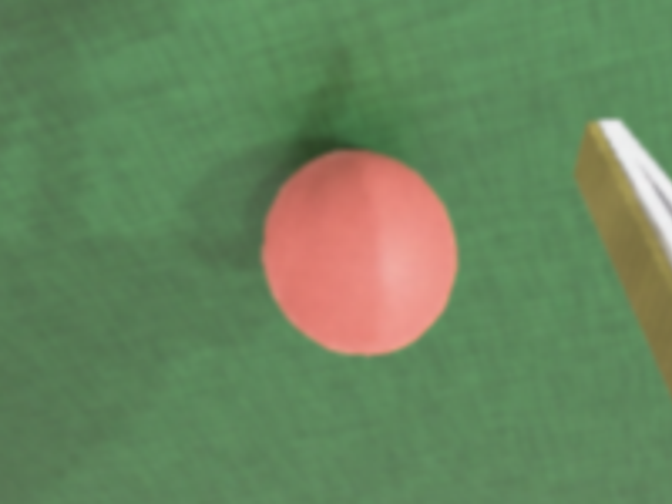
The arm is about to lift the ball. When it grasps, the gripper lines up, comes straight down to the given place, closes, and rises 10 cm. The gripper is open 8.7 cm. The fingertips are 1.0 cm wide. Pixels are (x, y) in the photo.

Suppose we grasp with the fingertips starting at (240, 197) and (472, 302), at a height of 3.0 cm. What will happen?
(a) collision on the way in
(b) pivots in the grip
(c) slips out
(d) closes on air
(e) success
e
